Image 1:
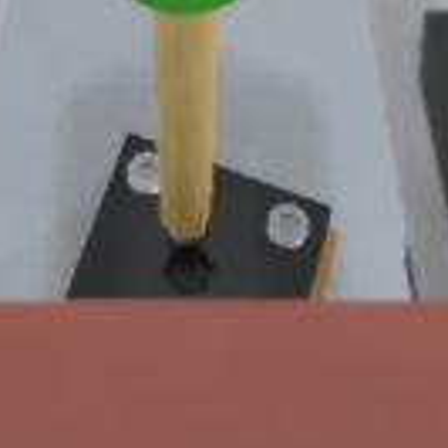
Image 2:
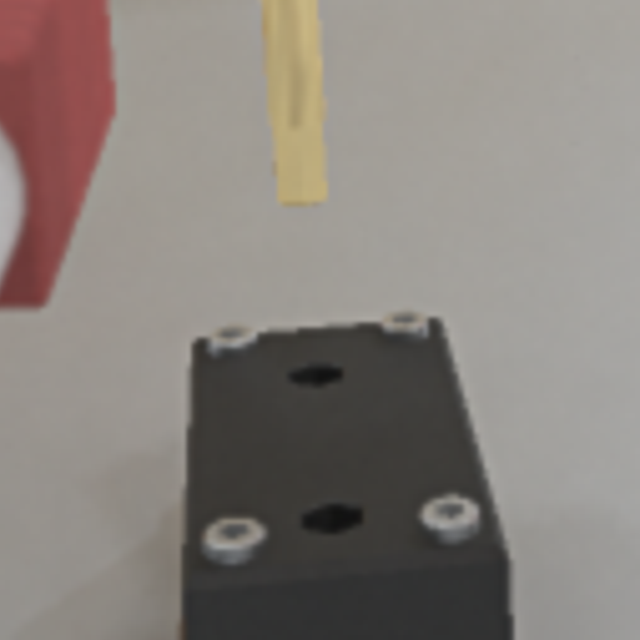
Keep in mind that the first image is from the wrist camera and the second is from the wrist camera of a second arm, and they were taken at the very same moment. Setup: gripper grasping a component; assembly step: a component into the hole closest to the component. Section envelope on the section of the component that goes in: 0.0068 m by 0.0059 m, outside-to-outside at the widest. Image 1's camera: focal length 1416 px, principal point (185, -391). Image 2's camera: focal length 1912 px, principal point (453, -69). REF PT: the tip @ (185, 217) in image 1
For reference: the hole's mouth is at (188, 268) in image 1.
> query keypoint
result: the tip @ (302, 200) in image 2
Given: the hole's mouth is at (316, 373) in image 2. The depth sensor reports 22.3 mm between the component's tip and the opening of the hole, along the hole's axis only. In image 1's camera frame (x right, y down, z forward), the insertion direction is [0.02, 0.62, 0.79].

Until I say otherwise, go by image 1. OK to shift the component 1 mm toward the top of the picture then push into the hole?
No. That move goes the wrong way. Tilt the component's back end 3.8° toward the bottom of the picture, pivoting on its tip. Move the component 1 mm toward the bottom of the picture. Then slide it straight in.
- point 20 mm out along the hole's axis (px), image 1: (185, 231)
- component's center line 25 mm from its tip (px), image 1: (185, 145)
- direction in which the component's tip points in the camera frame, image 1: [0.00, 0.67, 0.75]
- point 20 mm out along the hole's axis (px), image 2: (307, 220)
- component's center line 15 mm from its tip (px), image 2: (294, 80)
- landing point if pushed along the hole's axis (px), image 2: (312, 370)
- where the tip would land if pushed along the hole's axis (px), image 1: (188, 259)
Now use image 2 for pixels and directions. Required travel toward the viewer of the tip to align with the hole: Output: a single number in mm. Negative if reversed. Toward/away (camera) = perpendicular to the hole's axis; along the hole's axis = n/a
1
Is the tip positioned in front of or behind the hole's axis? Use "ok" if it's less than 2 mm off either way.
ok
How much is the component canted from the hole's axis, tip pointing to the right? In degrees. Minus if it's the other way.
0.3
